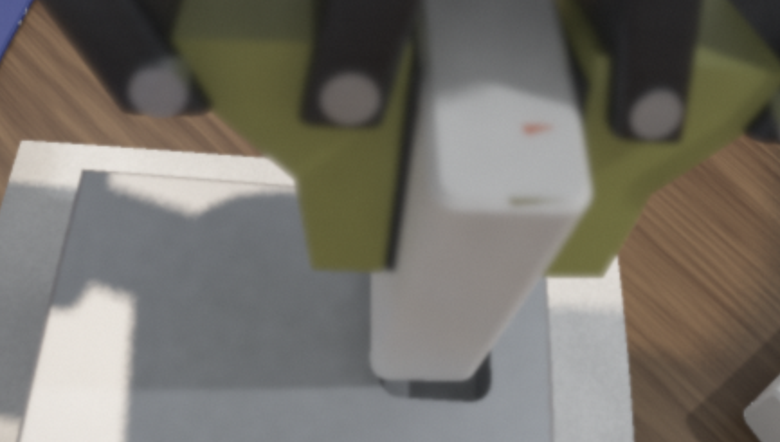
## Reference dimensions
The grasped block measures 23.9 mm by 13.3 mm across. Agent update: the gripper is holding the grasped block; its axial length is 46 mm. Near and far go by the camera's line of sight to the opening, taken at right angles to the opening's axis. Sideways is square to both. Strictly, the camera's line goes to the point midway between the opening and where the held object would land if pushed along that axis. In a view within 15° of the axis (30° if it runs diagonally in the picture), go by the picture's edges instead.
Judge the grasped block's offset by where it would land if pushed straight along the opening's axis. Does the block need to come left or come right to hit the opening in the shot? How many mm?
Right, 2.6 mm

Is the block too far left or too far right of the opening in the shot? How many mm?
Left, 2.6 mm

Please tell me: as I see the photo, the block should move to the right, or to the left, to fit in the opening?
To the right

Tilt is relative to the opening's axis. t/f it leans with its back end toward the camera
true

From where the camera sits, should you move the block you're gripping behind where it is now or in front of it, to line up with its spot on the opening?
In front

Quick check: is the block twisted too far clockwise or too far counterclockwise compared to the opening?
counterclockwise
